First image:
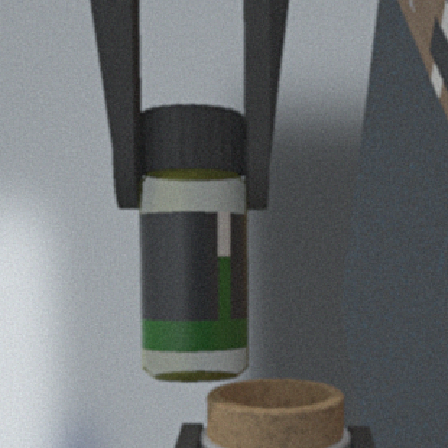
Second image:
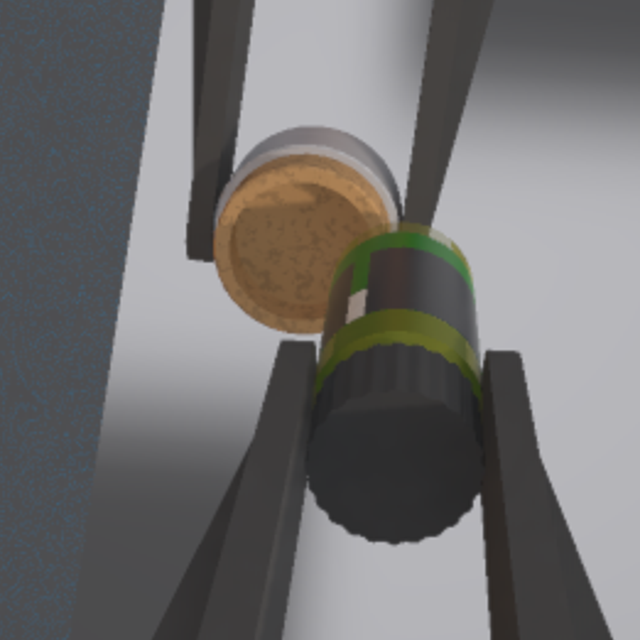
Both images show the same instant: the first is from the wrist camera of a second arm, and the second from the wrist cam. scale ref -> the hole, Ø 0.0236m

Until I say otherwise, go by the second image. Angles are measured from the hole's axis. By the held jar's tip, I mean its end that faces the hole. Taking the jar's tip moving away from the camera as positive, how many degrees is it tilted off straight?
-5°

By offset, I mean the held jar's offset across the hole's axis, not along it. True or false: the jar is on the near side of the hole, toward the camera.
False

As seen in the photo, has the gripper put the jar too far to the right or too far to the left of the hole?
It has put it too far to the right.

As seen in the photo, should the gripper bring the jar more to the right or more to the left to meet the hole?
It should bring it more to the left.

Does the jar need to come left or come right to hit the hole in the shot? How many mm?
Left, 17 mm
